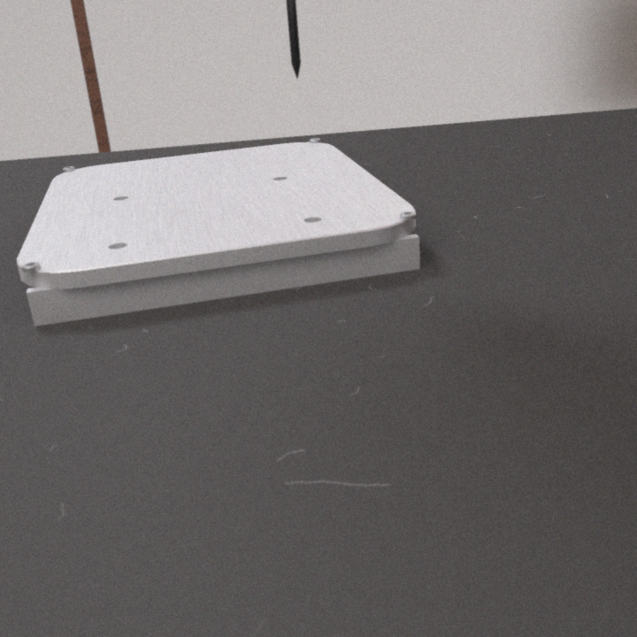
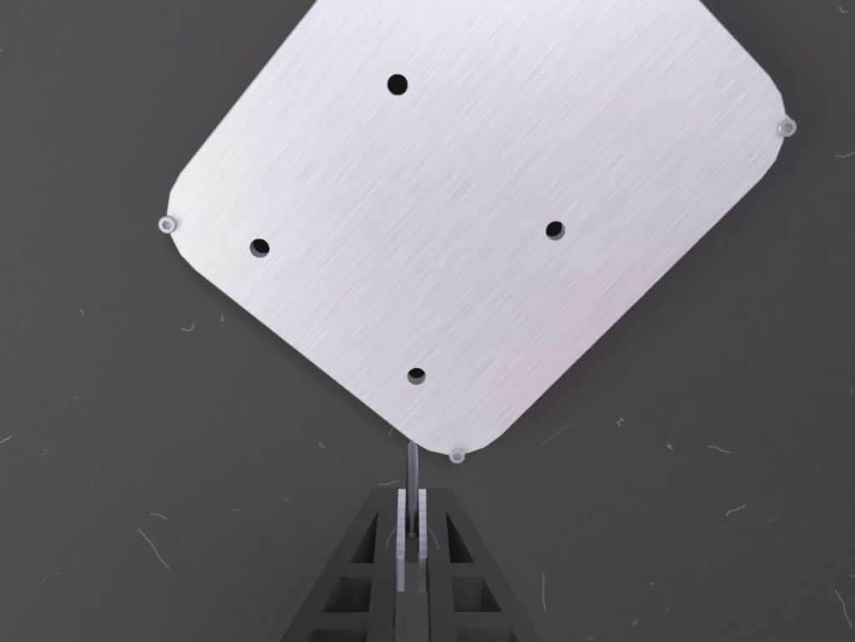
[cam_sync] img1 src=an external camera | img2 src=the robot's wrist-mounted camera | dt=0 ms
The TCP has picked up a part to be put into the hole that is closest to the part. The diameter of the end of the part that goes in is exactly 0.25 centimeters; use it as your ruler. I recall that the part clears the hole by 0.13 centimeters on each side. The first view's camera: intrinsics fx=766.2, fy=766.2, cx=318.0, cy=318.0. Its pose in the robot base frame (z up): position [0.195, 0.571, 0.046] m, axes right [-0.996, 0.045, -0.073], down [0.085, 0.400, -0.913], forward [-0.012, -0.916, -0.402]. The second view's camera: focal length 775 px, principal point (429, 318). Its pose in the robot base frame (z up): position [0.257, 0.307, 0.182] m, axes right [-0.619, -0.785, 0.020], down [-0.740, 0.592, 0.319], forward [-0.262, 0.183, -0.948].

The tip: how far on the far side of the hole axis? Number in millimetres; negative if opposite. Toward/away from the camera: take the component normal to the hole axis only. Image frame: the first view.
-0.6

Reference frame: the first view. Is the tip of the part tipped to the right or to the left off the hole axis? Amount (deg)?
0 deg
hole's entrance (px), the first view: (313, 219)
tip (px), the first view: (297, 78)
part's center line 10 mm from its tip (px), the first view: (294, 38)
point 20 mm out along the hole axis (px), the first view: (307, 149)
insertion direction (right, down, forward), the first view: [0.07, 0.91, 0.40]
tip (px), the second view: (412, 440)
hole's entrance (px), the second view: (416, 376)
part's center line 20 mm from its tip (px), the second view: (412, 486)
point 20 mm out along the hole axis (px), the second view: (416, 407)
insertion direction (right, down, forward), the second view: [-0.02, -0.32, 0.95]
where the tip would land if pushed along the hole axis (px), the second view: (412, 374)
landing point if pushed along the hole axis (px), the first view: (308, 220)

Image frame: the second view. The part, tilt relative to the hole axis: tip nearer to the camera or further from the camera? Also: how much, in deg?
0 deg
